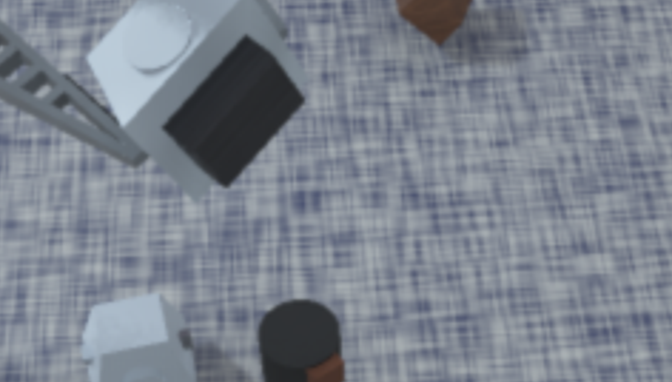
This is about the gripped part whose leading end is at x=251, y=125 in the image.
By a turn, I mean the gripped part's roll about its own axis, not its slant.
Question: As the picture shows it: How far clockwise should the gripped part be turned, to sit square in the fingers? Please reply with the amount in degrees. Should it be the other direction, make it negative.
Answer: 12.8

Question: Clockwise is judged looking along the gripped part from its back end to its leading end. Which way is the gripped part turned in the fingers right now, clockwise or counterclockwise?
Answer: clockwise

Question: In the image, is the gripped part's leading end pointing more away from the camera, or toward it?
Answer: toward
